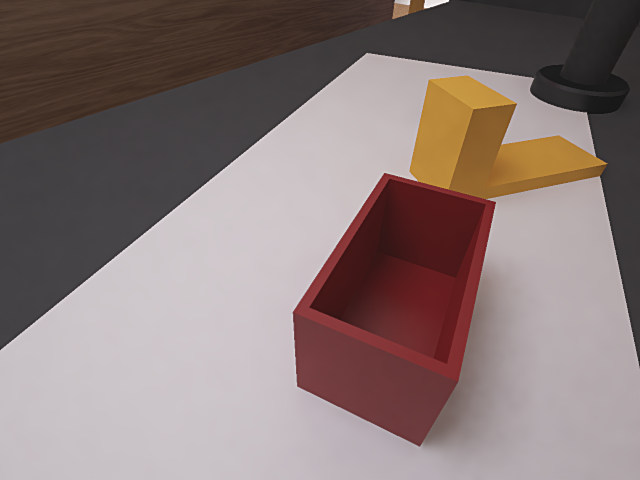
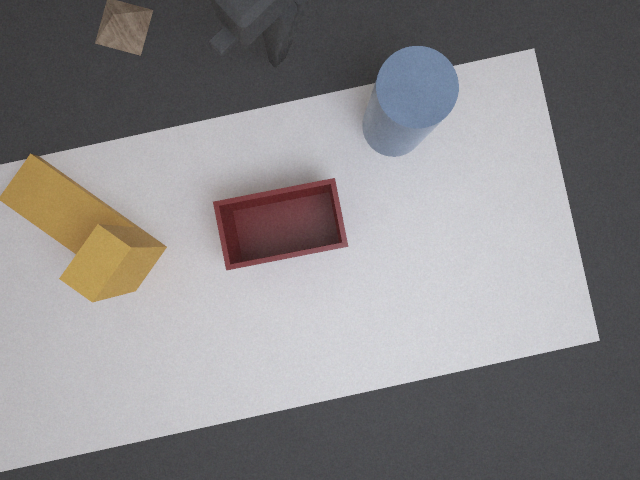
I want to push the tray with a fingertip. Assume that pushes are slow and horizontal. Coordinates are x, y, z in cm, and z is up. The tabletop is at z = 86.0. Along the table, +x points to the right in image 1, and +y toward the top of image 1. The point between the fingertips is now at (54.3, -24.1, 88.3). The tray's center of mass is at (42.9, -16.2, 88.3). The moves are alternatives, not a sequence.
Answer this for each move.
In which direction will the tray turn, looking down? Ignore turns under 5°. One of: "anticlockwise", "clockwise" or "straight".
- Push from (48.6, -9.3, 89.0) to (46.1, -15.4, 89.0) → clockwise
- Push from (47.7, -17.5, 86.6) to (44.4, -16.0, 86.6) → anticlockwise
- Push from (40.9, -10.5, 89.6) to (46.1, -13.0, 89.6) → clockwise
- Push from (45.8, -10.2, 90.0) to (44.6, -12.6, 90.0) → straight
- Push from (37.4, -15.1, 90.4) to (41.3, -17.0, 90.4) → anticlockwise
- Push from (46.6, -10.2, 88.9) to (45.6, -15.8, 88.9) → clockwise
